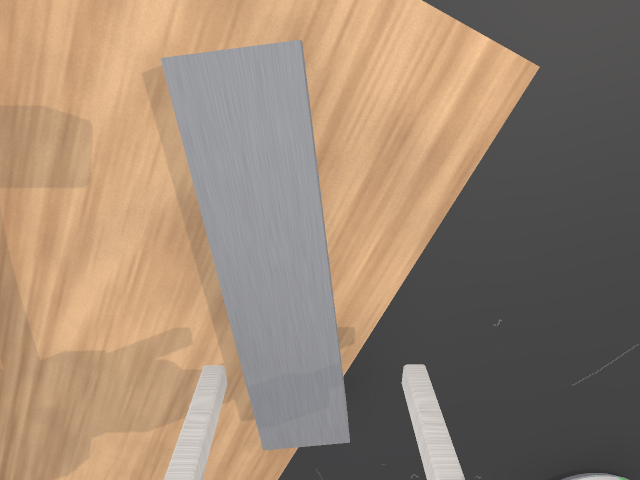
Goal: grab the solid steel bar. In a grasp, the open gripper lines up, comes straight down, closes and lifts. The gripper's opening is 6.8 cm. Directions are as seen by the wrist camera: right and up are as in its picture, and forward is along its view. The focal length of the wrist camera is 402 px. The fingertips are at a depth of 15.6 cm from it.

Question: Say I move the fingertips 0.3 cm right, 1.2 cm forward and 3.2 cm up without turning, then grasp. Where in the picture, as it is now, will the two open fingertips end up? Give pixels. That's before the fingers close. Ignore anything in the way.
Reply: (242, 286) and (404, 286)

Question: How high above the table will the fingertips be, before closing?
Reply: 1.1 cm

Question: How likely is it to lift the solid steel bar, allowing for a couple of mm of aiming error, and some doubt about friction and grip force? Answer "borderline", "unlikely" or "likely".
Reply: unlikely

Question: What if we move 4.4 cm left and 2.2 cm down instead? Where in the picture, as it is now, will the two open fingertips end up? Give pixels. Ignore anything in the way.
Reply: (113, 431) and (289, 430)

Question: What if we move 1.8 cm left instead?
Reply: (180, 374) and (355, 373)

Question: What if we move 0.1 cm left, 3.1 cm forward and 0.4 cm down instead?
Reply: (240, 359) and (386, 358)
